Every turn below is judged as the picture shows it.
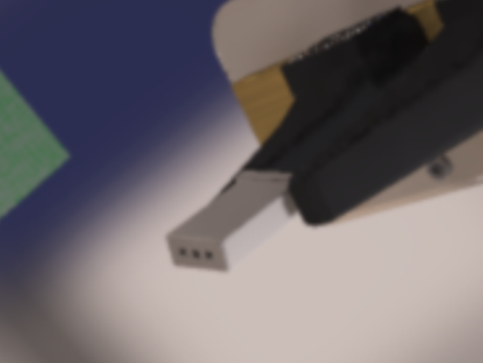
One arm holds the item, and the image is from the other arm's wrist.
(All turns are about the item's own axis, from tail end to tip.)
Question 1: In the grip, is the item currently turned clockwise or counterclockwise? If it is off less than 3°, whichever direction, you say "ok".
clockwise
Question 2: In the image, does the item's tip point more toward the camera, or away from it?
toward
